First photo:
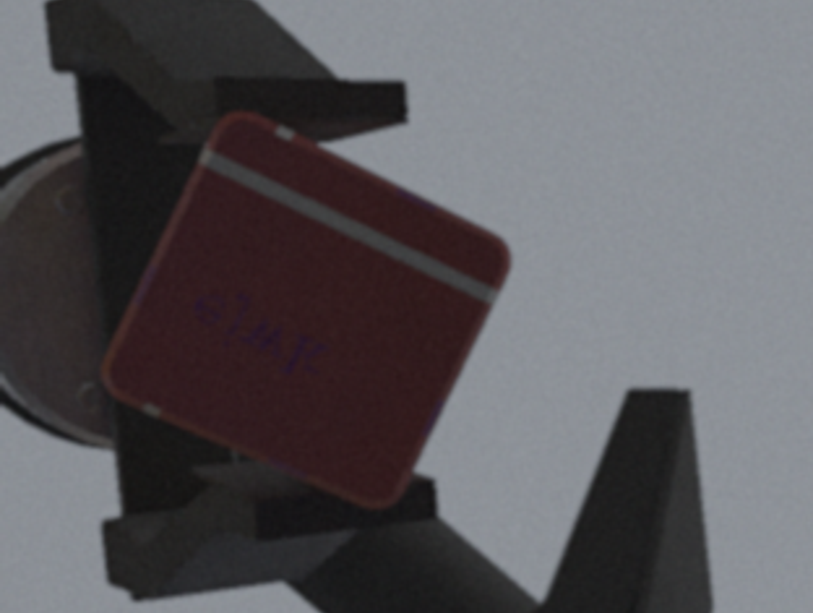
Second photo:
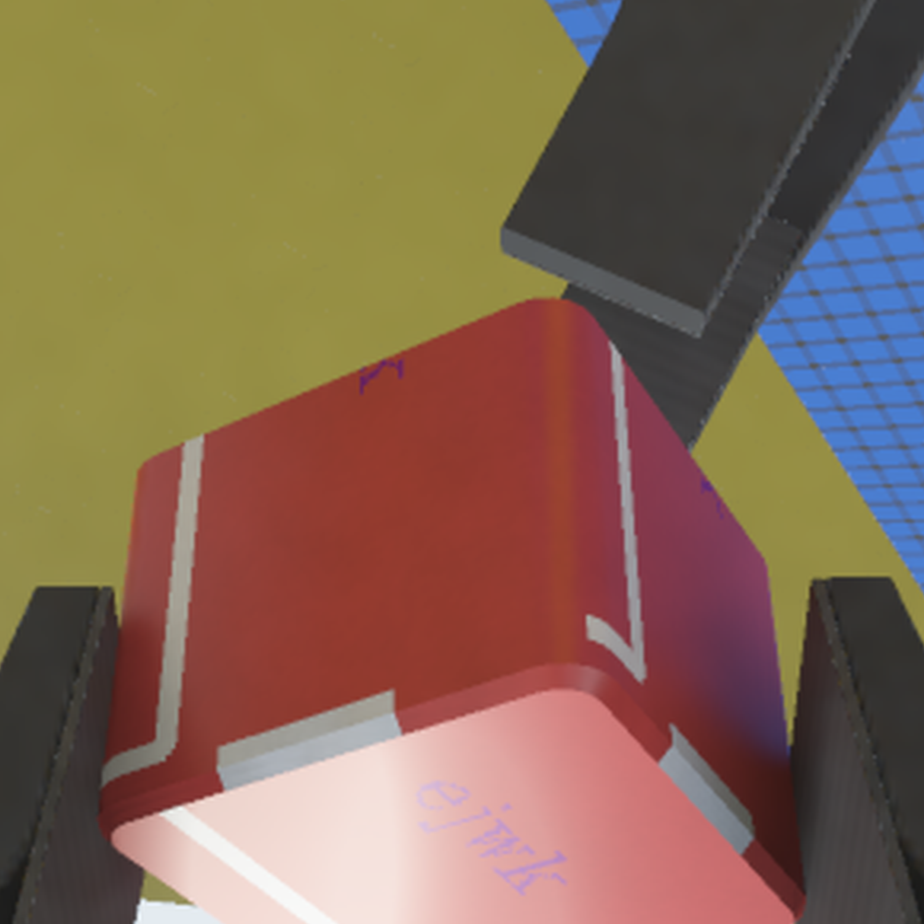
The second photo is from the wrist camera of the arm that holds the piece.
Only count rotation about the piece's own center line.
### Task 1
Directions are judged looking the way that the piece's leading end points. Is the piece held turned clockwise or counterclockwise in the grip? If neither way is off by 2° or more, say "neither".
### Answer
counterclockwise
